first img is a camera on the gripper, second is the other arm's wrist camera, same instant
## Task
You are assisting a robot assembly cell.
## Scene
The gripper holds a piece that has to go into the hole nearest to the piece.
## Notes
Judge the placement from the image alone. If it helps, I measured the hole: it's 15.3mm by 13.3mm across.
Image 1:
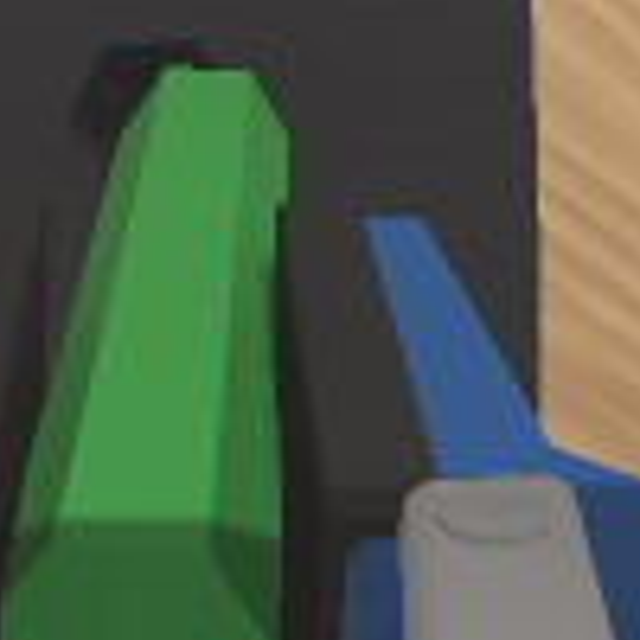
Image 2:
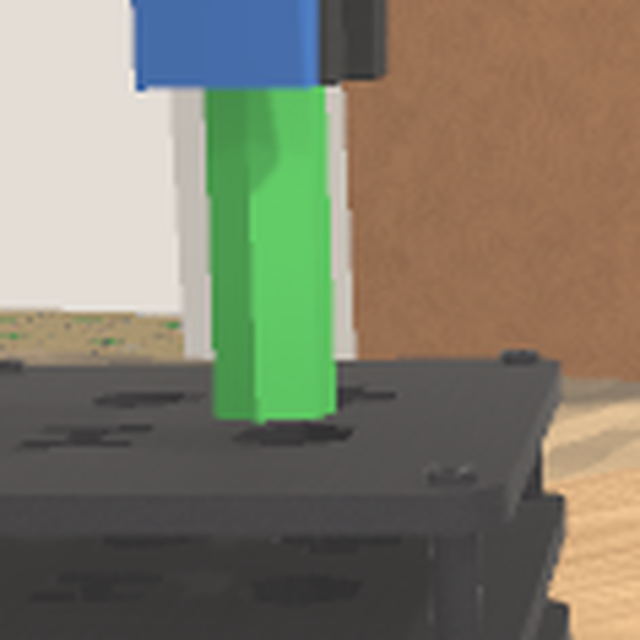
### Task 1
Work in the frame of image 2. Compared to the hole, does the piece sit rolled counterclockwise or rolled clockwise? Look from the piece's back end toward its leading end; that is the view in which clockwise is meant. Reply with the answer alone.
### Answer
clockwise
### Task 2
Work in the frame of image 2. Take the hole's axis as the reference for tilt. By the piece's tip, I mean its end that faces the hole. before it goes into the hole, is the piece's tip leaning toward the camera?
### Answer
yes
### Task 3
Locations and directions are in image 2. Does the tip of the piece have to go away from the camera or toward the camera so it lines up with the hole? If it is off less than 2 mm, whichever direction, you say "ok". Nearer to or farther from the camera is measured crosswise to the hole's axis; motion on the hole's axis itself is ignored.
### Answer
away
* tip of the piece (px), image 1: [205, 136]
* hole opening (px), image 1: [155, 115]
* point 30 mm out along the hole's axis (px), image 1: [151, 267]
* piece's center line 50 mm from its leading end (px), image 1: [157, 457]
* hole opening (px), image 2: [293, 434]
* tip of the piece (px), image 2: [276, 414]
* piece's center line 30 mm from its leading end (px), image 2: [267, 150]
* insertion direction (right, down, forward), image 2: [0.06, 0.99, 0.13]
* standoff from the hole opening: 0.0031 m
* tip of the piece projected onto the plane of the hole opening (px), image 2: [277, 441]
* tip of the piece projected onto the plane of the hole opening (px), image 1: [204, 123]
